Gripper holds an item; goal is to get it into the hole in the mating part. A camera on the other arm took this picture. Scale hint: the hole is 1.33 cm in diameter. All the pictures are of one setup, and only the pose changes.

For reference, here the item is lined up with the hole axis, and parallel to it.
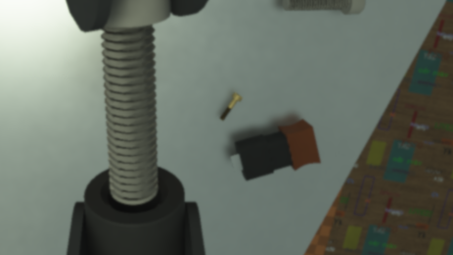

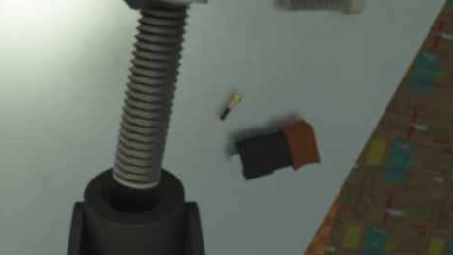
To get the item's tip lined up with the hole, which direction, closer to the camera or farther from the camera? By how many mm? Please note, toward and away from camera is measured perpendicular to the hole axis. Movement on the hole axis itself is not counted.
Closer, 0.1 mm

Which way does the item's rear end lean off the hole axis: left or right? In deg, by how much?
Right, 11°

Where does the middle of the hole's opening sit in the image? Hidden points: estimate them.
(134, 190)

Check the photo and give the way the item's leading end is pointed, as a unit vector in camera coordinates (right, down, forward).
[-0.16, 0.97, 0.17]

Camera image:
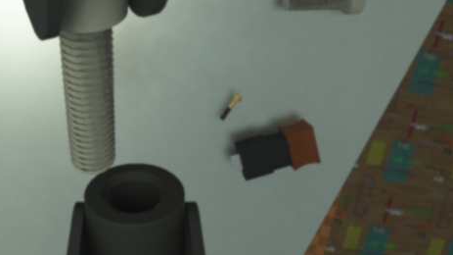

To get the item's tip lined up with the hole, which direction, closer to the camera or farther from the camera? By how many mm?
Closer, 10.9 mm

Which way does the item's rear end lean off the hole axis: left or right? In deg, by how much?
Right, 1°

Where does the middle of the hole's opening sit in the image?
(134, 190)

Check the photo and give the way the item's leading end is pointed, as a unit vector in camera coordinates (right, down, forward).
[-0.01, 0.84, 0.54]

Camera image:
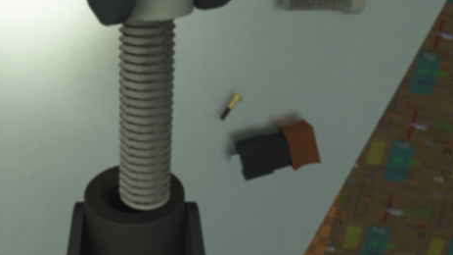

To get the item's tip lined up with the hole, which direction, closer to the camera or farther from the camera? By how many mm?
Farther, 5.0 mm

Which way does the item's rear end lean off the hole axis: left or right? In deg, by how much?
Right, 2°

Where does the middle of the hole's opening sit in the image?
(134, 190)

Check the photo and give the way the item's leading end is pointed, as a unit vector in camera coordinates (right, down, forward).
[-0.01, 0.95, 0.30]

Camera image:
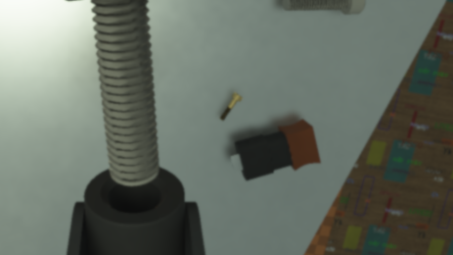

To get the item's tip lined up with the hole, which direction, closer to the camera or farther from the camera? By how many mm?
Farther, 2.6 mm

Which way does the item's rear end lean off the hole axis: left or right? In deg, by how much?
Left, 2°

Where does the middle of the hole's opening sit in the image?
(134, 190)

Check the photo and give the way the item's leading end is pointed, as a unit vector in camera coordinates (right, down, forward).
[0.07, 0.93, 0.35]

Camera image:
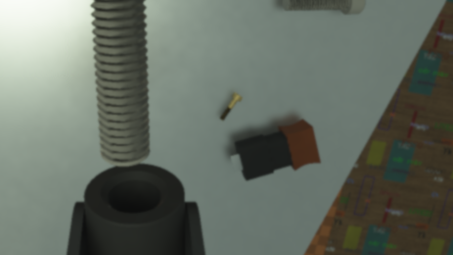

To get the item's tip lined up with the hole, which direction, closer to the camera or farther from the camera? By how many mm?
Farther, 0.8 mm

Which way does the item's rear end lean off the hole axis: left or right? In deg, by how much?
0°

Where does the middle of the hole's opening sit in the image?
(134, 190)

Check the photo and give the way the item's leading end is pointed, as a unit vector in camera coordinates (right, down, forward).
[0.03, 0.95, 0.32]

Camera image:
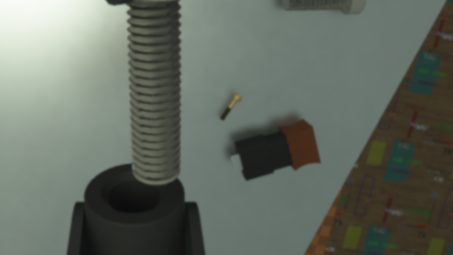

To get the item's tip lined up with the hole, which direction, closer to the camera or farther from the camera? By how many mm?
Closer, 0.5 mm

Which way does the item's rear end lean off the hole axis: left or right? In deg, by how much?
0°

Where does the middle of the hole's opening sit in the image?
(134, 190)

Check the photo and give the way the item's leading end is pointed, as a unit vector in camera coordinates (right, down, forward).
[0.03, 0.95, 0.32]

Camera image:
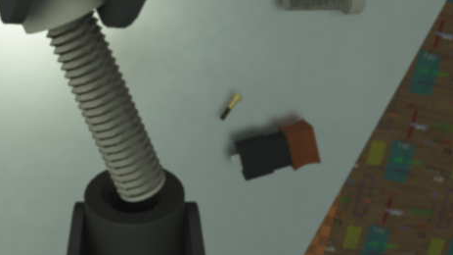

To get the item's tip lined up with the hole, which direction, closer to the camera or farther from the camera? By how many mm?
Farther, 3.1 mm

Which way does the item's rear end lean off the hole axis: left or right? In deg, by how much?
Left, 20°

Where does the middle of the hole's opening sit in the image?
(134, 190)

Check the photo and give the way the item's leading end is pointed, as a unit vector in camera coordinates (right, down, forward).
[0.37, 0.89, 0.26]
